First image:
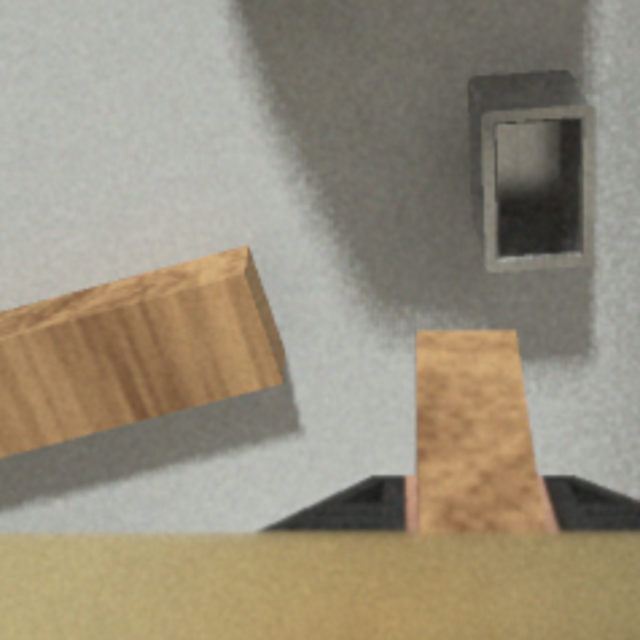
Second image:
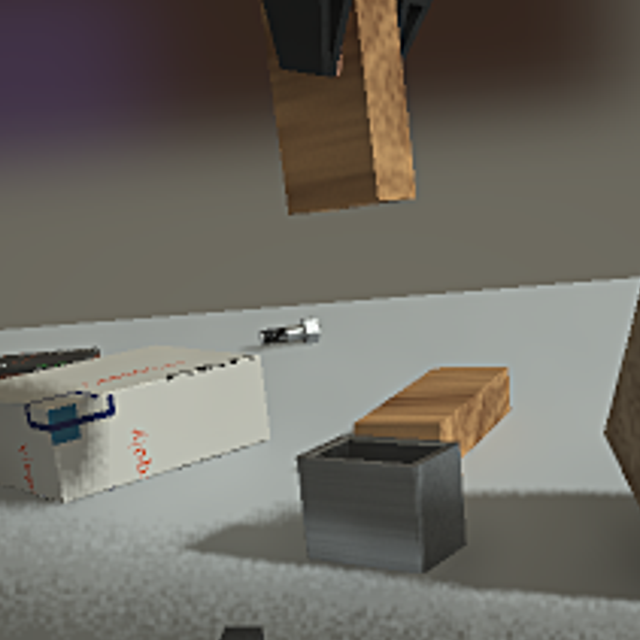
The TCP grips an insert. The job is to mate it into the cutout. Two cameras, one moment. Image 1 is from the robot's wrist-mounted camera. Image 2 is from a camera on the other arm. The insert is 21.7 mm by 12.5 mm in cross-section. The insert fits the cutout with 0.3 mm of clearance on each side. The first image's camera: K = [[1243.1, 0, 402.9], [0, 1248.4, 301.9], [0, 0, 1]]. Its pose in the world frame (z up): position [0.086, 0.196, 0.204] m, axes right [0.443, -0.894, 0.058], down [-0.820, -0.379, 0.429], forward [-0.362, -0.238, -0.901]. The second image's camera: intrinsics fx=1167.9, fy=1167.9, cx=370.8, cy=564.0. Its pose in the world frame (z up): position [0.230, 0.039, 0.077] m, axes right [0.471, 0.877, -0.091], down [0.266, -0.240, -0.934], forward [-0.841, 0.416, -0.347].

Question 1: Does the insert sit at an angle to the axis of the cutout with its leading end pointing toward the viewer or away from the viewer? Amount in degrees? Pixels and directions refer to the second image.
Toward, 5°

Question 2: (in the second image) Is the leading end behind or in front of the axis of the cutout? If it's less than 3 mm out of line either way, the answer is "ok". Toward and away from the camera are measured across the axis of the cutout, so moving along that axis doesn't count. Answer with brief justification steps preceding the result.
The second image: leading end at [351, 206], cutout at [377, 449]
The first image: leading end at [463, 402], cutout at [539, 191]
Let g be the gap along the axis, d the offset away from the second image's camera, and s the offset to the right in the second image
s ≈ -0.6 mm
In the second image it looks 47.2 mm out along the axis: 0.97 g + 0.25 d = 47.2
In the first image it looks -20.0 mm across the axis (right is positive): -0.98 d - 0.2 s = -20.0
Solving: g = 43.4 mm, d = 20.5 mm
Final answer: Behind

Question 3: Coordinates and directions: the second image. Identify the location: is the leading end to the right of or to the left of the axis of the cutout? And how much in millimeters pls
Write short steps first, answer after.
Leading end at [351, 206], cutout at [377, 449]
Gap along the axis ≈ 43.4 mm
Pushed straight in, it lands at [372, 424]
Its miss has a component of 3.1 px to the left
Scale that way ≈ 5.04 px/mm
Offset = 3.1 / 5.04 = 0.6 mm
Final answer: Left, 0.6 mm

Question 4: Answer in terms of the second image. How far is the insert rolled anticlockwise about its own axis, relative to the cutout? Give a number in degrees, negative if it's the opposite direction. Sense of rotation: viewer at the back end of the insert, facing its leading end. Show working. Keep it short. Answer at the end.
Across its leading end, its midline runs from [308, 213] to [397, 199]
Matched to the cutout, that would run from [306, 213] to [399, 199]
So it's rolled about 3° clockwise
Final answer: -3
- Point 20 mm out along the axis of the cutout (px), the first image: [561, 239]
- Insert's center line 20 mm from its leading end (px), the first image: [471, 500]
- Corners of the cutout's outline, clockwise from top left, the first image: [496, 125], [581, 120], [580, 252], [499, 258]
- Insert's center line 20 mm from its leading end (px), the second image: [338, 96]
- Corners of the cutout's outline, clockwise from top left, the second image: [310, 455], [347, 437], [445, 444], [410, 463]
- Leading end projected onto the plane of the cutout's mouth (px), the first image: [436, 267]

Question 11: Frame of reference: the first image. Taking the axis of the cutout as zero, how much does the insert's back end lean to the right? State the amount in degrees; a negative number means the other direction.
-5

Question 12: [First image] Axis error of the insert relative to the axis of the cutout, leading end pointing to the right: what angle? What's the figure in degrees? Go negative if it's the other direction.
5

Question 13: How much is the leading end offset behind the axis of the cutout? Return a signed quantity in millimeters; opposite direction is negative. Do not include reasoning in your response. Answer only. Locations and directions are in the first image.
7.2

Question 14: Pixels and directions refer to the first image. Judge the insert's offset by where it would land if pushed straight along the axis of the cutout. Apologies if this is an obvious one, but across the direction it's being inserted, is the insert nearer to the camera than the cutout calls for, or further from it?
further
